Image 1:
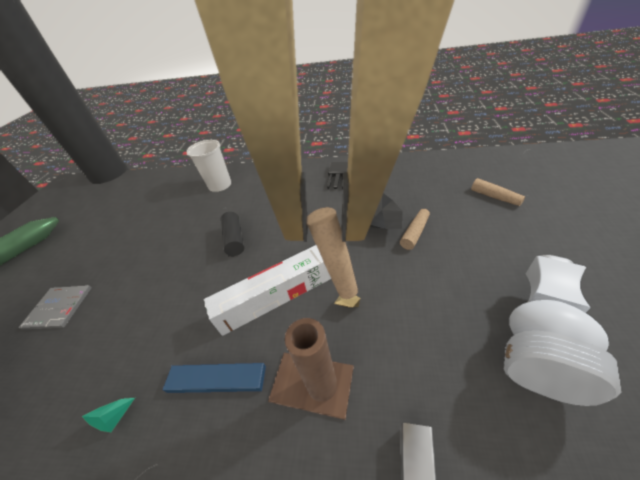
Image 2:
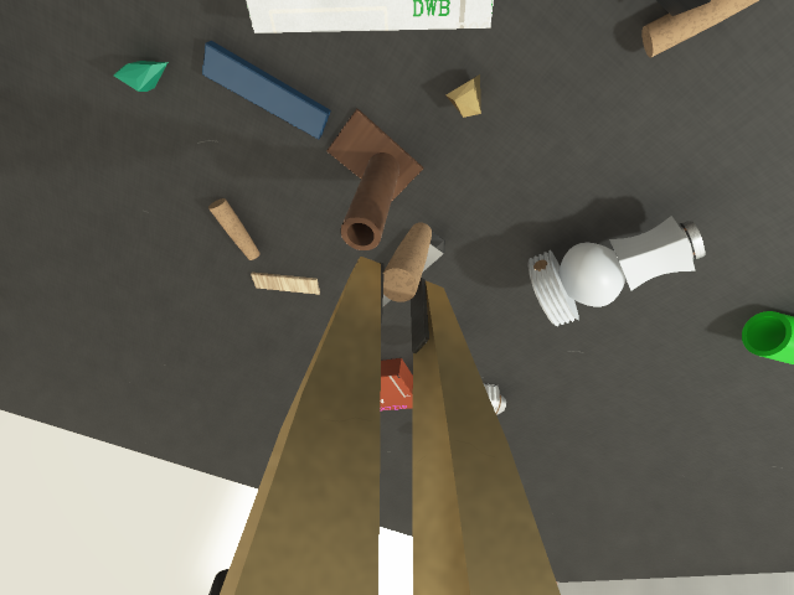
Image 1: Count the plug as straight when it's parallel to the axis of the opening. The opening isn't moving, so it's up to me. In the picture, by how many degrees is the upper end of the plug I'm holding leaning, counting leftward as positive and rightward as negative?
8°
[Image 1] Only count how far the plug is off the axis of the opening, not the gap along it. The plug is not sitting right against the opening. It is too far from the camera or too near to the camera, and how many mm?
Too far from the camera, by 14.9 mm.
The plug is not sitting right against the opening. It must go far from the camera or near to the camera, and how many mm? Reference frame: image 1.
Near to the camera, by 14.9 mm.
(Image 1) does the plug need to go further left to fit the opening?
yes
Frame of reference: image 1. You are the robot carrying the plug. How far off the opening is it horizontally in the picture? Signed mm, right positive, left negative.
+24.9 mm
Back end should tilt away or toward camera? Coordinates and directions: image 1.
toward
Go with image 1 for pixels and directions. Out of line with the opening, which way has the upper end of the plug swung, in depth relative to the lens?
Away from the lens
